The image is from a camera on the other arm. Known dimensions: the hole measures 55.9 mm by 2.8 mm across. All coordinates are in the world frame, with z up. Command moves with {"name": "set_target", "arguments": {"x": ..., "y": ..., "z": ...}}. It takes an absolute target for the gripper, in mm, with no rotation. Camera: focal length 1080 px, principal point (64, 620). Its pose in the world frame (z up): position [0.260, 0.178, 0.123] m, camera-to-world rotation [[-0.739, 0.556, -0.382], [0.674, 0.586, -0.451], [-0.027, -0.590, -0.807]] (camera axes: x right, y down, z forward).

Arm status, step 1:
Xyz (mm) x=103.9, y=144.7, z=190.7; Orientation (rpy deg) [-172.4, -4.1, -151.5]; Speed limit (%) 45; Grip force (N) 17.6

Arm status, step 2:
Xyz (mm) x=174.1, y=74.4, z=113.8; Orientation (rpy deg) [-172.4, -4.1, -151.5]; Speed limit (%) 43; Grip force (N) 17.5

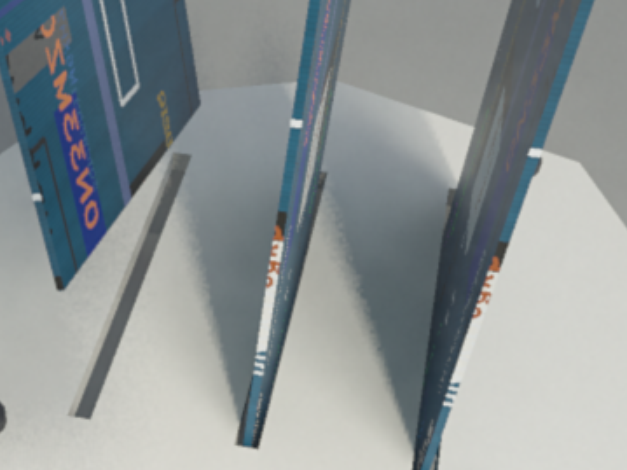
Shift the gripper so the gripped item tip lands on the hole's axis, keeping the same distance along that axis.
{"name": "set_target", "arguments": {"x": 174.1, "y": 74.4, "z": 113.8}}
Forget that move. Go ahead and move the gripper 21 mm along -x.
{"name": "set_target", "arguments": {"x": 153.1, "y": 74.4, "z": 113.8}}
